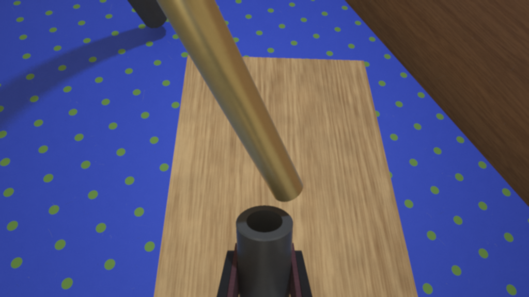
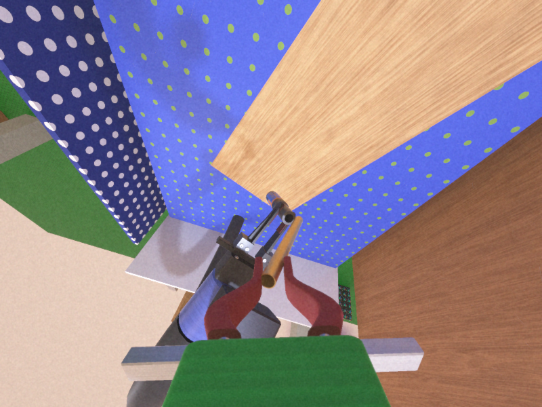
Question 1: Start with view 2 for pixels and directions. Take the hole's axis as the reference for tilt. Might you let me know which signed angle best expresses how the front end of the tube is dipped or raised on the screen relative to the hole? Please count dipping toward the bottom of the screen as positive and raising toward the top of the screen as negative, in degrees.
+2°
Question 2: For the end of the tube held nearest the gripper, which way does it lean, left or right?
left
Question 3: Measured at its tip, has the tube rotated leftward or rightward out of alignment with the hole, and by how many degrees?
Rightward, 28°
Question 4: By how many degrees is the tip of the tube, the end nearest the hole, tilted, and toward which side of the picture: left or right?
28° to the right
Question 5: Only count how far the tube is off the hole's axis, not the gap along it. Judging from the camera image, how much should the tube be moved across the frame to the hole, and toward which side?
9.0 mm toward the left
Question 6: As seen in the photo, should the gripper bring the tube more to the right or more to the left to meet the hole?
It should bring it more to the left.
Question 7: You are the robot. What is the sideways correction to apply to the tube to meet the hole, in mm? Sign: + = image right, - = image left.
-9.0 mm
